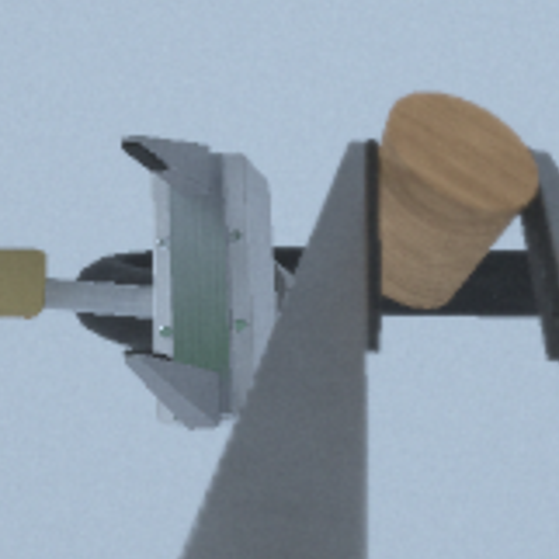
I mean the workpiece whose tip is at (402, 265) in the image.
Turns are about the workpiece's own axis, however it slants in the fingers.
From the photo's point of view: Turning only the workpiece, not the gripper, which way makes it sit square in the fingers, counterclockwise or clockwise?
counterclockwise

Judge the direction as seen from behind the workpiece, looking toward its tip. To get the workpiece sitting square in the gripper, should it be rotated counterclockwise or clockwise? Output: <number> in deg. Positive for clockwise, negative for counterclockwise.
-29
